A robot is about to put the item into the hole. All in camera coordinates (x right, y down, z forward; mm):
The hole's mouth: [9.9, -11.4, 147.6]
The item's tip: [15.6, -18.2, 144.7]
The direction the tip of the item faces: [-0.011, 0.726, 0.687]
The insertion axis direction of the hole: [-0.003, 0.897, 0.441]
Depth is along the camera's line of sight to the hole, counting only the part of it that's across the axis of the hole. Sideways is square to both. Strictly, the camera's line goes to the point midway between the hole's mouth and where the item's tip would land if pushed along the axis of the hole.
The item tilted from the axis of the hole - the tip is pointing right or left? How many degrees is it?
2° left
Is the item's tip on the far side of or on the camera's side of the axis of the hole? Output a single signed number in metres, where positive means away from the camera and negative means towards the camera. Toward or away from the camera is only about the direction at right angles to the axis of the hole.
+0.001
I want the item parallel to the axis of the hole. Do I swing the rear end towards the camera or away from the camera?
away
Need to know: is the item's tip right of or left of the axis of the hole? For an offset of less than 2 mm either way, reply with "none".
right
